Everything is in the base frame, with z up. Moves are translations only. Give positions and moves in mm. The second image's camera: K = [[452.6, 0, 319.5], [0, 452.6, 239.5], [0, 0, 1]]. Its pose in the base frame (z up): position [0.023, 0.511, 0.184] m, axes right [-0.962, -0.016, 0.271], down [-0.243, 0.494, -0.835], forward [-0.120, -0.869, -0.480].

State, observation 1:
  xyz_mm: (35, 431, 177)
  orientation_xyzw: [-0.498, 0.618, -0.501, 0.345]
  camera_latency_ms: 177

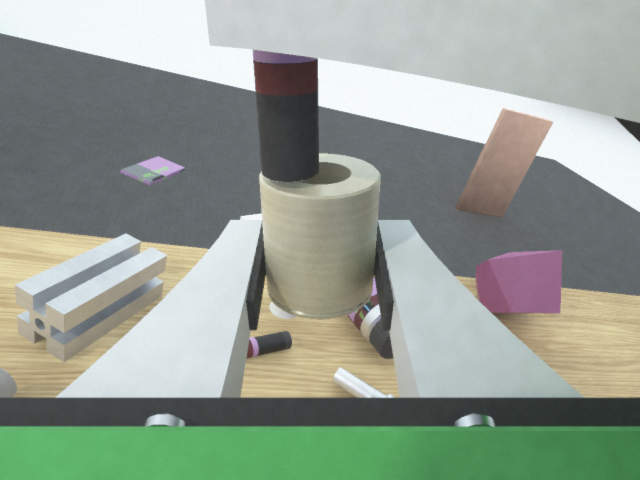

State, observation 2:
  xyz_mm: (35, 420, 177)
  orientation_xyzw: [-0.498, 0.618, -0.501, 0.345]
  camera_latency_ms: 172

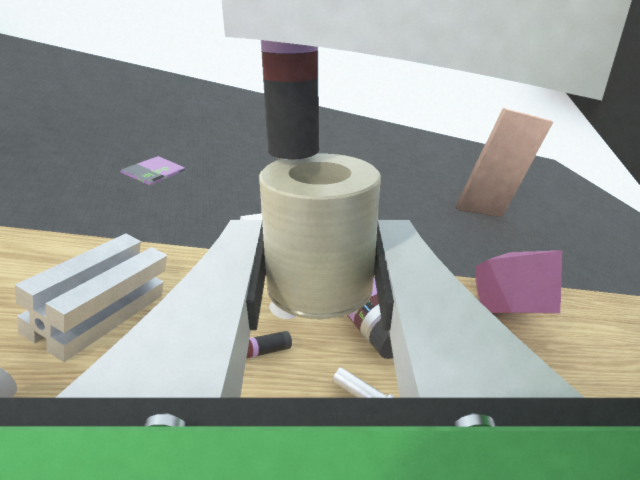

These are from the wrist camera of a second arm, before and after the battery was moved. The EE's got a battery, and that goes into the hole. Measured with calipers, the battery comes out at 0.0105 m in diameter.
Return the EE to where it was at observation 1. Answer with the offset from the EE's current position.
(0, 11, 0)
